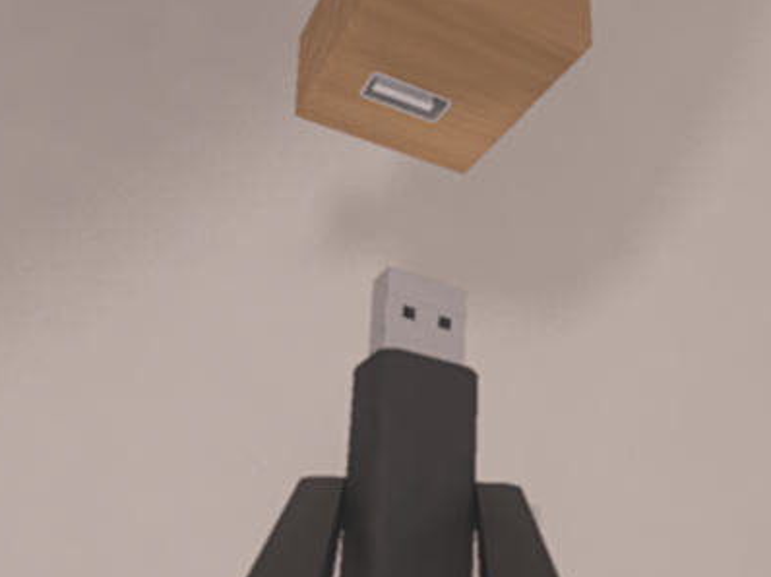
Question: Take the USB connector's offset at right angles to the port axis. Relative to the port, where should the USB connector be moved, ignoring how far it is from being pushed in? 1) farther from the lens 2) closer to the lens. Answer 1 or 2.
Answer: 1
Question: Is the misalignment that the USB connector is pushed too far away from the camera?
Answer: No
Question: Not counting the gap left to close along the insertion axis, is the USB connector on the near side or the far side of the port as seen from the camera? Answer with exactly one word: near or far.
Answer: near
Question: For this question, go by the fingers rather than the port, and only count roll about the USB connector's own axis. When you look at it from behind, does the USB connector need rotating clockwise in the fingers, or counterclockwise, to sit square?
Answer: counterclockwise
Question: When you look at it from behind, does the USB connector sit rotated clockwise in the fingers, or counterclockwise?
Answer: clockwise
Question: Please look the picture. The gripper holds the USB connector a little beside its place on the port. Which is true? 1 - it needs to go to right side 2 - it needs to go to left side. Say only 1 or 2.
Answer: 2
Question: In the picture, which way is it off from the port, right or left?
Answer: right
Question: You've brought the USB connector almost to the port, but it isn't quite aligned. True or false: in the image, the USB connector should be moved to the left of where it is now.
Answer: True
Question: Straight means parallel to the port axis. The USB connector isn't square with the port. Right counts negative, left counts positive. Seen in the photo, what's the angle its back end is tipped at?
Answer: 2°
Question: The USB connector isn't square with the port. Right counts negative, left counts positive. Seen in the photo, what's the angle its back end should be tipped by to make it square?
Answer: -2°
